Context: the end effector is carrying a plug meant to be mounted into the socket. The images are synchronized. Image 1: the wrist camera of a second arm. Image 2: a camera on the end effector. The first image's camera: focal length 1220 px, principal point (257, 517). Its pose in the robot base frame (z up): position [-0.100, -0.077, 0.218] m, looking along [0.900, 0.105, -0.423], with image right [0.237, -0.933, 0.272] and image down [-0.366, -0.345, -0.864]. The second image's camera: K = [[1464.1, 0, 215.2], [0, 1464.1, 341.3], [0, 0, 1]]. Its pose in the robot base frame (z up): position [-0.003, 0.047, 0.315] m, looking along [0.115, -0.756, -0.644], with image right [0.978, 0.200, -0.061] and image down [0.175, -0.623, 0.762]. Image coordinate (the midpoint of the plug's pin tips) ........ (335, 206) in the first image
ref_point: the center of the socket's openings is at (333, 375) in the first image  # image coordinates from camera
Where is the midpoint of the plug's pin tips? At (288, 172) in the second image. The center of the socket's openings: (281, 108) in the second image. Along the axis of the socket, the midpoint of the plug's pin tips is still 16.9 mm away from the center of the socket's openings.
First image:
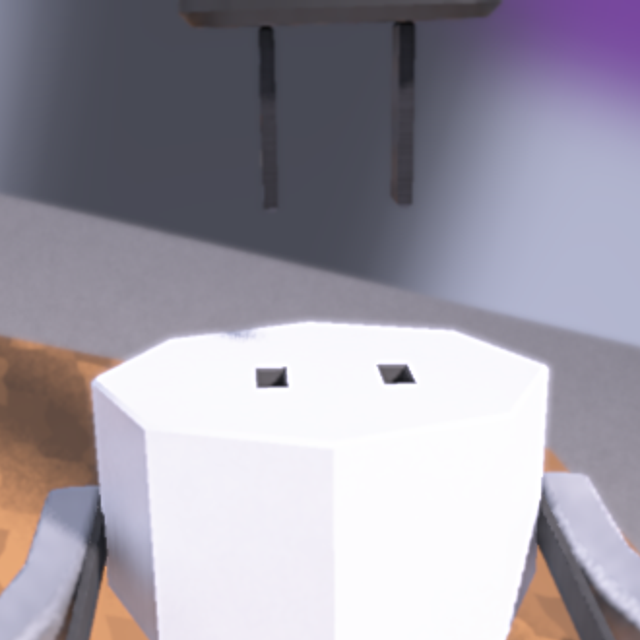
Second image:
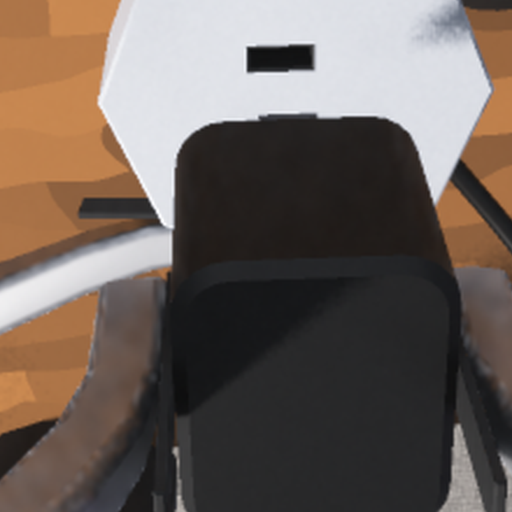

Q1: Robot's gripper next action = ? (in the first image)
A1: It's lined up and straight, so slide it straight in.
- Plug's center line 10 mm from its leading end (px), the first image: (335, 97)
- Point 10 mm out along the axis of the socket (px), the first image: (333, 277)
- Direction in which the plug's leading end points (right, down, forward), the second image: [-0.01, -0.53, 0.85]
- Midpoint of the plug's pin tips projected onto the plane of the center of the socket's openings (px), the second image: (281, 111)
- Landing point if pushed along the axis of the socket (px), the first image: (336, 375)
